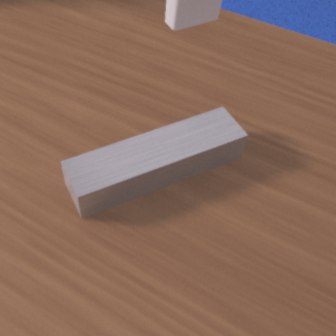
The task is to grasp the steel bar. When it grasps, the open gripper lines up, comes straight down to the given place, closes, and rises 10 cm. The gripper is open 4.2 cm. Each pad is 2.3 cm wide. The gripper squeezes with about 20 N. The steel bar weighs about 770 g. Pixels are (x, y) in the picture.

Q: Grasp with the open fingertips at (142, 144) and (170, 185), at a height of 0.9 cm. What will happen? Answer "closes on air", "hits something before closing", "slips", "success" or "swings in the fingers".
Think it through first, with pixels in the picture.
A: Way in: clear.
The fingers overlap it by 1.5 cm from their tips.
Width at the pads: 3.2 cm
Once gripped, the pads press on it head-on.
Weight: about 770 g
Center of mass: (156, 159), 0.1 cm horizontally from the middle of where it's gripped
The pads can hold that.
Answer: success
